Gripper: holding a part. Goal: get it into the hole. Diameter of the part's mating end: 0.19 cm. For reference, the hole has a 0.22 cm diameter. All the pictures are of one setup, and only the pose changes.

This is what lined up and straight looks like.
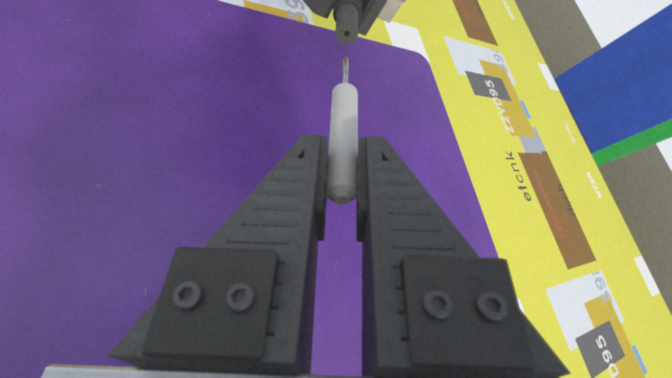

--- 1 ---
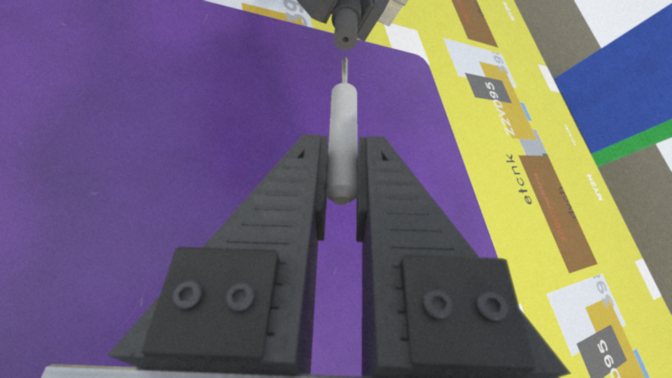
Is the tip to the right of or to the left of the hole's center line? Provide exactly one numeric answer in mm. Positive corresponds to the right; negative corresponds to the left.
0

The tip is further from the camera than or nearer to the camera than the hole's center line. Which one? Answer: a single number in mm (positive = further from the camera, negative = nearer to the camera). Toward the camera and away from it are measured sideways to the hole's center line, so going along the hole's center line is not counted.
0

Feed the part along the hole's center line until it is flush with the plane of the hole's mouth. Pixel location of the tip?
(345, 39)

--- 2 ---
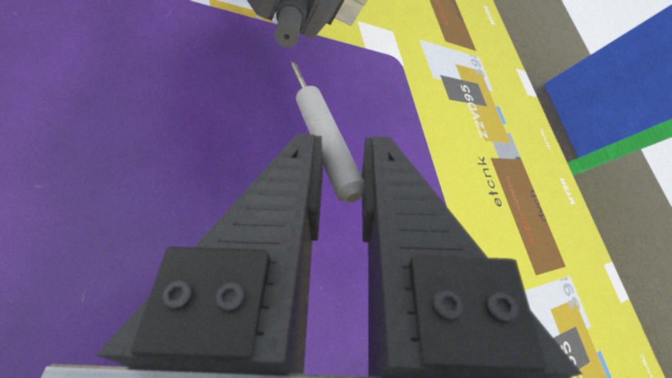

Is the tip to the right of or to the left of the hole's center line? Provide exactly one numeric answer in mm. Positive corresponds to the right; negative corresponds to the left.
4

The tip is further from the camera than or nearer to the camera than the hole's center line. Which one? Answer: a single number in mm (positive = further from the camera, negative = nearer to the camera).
0

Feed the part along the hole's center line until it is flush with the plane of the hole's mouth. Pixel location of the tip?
(295, 39)

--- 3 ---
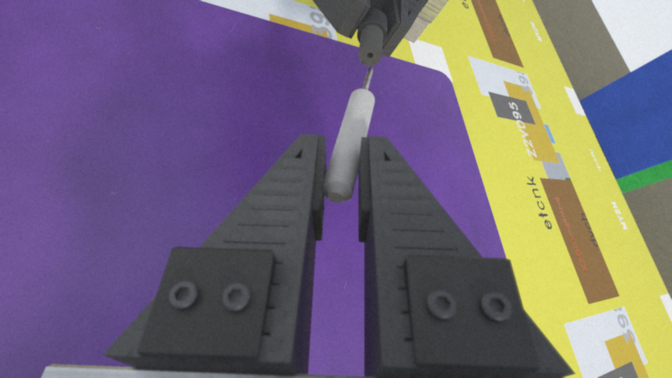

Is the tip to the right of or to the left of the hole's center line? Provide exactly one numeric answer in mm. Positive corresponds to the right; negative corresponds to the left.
1

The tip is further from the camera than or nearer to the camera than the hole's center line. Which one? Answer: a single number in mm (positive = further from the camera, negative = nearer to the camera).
0

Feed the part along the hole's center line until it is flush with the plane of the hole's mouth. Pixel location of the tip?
(372, 56)

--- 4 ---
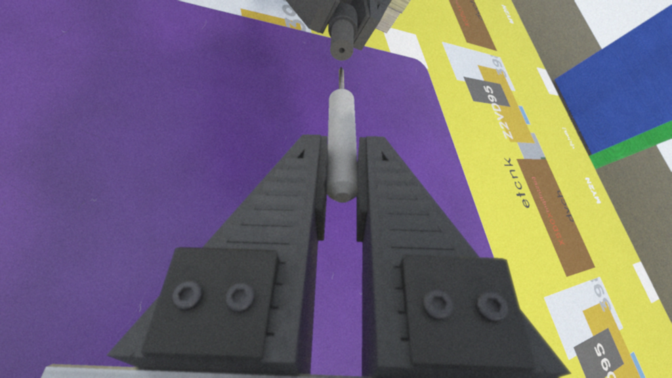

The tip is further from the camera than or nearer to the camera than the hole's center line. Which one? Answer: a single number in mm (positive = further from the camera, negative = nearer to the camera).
1

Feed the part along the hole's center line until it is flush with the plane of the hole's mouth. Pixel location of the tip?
(341, 52)

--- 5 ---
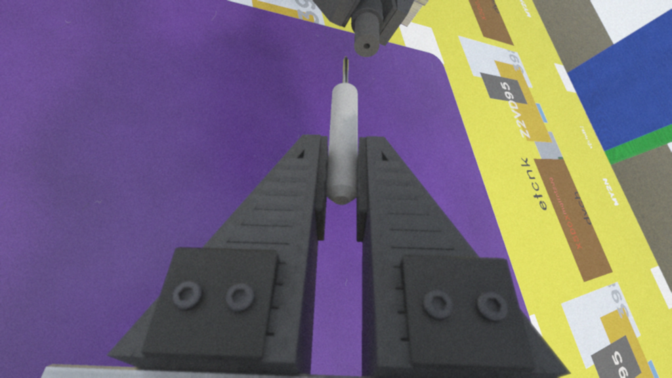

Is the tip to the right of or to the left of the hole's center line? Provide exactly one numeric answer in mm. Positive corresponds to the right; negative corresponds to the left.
-7

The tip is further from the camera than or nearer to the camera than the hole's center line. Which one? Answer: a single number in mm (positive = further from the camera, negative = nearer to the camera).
4

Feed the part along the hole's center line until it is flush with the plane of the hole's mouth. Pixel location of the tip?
(346, 55)

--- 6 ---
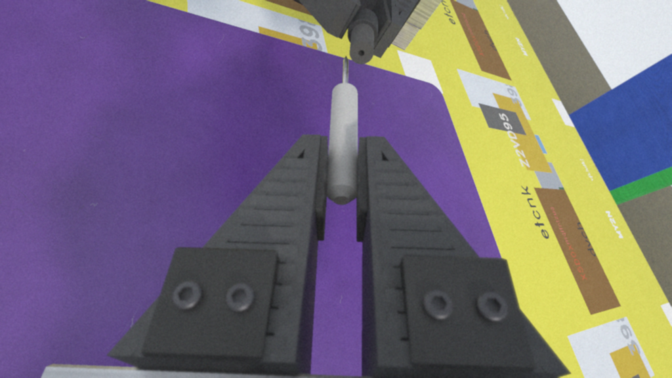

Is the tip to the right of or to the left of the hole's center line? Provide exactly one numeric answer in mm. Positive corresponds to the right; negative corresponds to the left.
-5

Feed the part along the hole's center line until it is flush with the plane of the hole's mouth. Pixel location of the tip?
(346, 52)

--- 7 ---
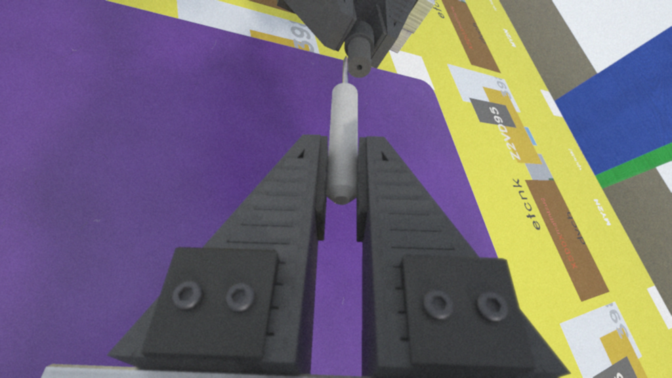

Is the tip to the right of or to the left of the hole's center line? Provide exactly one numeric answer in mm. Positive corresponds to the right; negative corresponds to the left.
-5

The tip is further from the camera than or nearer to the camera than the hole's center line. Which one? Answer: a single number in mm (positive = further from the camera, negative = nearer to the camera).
-5

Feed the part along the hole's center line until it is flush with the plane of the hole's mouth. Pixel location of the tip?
(346, 54)
